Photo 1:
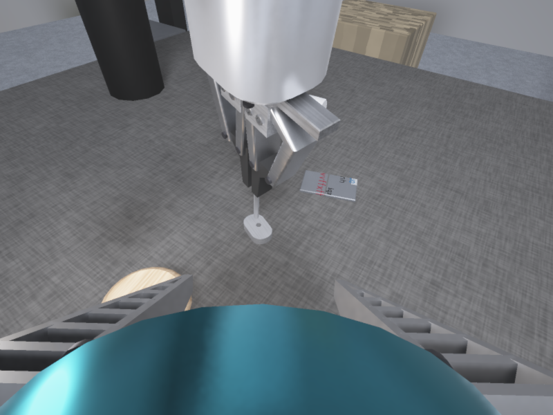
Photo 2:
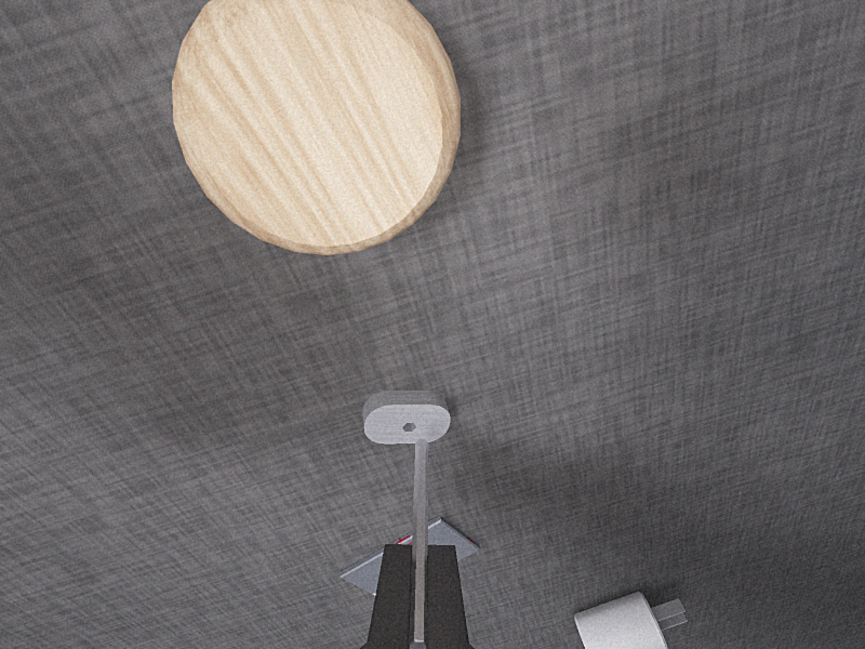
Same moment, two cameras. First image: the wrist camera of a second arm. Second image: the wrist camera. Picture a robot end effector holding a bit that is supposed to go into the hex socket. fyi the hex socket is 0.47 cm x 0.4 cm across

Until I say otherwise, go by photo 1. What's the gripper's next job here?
Tilt the bit's rear end 11° away from the viewer, pivoting on its leading end. Shift the bit 2 mm to the right and 2 mm toward the viewer. Then guide it straight in.
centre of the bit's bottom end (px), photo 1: (256,217)
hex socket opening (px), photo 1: (258,224)
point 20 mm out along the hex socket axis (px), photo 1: (258,207)
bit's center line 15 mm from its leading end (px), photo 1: (256,206)
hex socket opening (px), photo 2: (409,427)
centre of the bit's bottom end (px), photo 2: (422,442)
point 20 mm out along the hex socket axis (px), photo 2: (418,477)
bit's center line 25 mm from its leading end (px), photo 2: (420,505)
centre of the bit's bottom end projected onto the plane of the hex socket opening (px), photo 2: (418,426)
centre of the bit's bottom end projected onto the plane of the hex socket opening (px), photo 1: (256,222)
